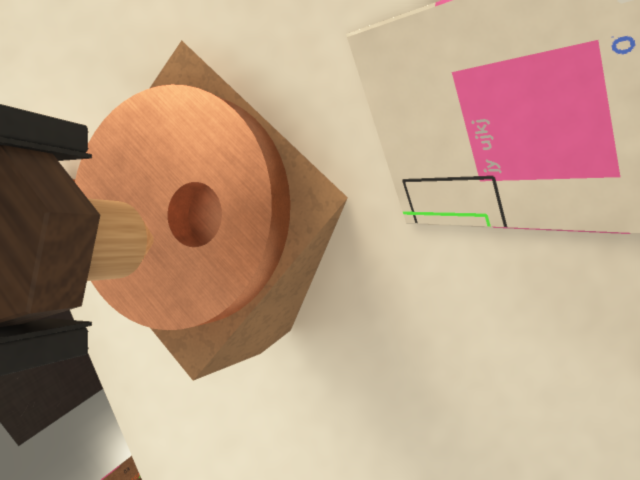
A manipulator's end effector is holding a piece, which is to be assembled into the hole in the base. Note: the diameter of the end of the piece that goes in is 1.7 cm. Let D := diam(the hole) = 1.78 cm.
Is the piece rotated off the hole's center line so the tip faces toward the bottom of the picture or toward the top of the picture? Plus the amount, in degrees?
0°
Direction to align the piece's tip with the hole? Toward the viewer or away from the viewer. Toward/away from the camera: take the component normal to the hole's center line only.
Away
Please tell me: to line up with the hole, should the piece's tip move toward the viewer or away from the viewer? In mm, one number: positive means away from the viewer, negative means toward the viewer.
1.5
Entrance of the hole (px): (194, 214)
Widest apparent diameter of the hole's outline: 65 px
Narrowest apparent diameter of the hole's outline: 54 px
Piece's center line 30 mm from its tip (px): (37, 239)
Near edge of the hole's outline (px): (221, 215)
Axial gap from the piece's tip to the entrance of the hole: 20.0 mm
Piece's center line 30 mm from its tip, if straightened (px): (37, 239)
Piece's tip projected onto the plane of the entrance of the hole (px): (197, 239)
